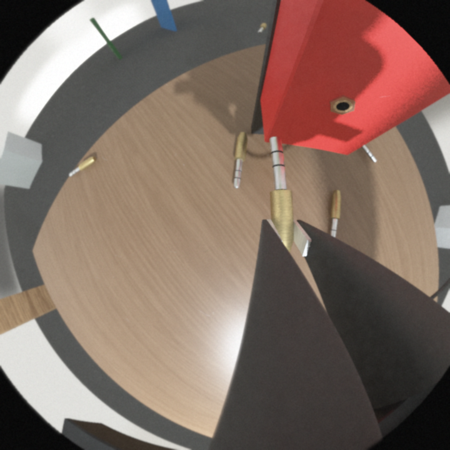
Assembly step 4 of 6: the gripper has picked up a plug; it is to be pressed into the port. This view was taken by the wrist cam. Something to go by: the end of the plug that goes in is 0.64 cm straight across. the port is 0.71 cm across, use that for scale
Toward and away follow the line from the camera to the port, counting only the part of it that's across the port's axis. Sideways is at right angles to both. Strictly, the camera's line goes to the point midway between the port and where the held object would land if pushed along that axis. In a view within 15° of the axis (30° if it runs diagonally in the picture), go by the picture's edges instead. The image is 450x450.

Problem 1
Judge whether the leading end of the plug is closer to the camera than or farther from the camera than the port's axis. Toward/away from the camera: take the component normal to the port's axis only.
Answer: farther

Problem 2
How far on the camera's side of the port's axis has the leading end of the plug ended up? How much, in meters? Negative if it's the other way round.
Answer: -0.0092

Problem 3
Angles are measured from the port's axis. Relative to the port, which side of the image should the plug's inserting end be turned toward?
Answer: Right
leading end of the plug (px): x=274, y=138
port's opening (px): x=342, y=106
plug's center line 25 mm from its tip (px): x=280, y=182
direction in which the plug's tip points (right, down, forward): [-0.03, -1.00, -0.01]
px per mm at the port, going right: 1.9
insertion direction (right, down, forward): [0.01, -1.00, -0.01]
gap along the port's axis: 0.0090 m
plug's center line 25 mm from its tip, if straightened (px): x=278, y=182
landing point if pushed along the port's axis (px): x=273, y=124
